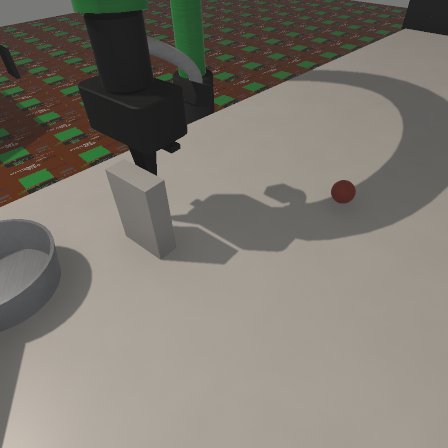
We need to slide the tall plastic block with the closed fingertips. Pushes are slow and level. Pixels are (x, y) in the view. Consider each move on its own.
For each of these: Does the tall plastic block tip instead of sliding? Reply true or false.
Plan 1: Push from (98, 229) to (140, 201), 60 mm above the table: true
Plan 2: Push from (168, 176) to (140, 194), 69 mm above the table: true
